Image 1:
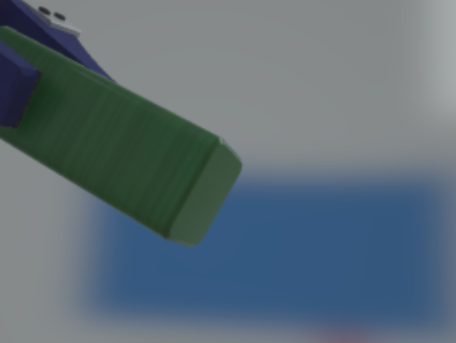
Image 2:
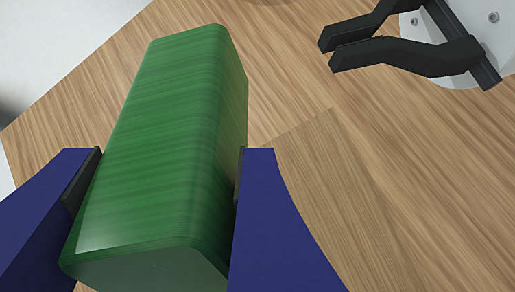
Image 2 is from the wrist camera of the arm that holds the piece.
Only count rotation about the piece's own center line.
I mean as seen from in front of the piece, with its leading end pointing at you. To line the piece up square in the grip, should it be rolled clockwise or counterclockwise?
Counterclockwise
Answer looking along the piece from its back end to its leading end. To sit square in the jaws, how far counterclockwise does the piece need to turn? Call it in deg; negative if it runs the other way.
-15
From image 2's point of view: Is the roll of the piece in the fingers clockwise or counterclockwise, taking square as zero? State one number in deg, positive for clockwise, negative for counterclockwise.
-15
